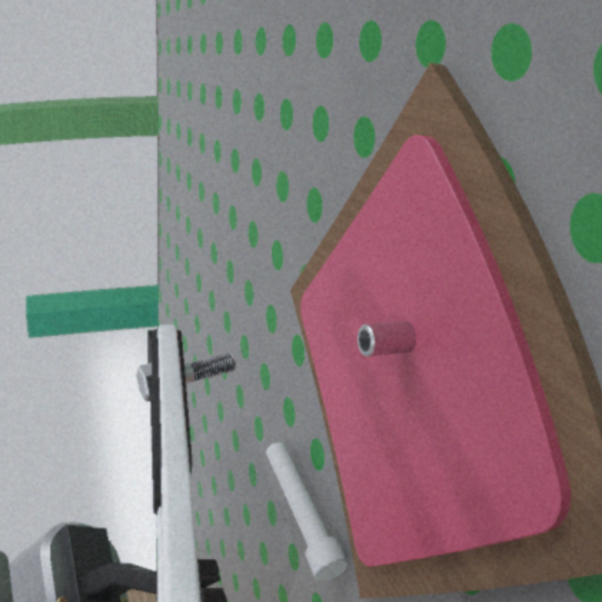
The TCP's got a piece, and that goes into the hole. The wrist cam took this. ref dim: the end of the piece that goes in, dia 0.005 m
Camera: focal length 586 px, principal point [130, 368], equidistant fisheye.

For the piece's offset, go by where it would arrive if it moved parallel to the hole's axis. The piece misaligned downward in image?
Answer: Yes

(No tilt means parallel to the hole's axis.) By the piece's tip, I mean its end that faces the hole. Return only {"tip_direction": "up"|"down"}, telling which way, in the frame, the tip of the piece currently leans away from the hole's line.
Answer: {"tip_direction": "up"}

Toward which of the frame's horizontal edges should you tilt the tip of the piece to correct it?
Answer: Toward the bottom edge

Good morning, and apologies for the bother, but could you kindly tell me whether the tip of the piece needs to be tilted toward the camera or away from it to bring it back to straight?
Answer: Toward

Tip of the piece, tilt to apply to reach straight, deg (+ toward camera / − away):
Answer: 5°
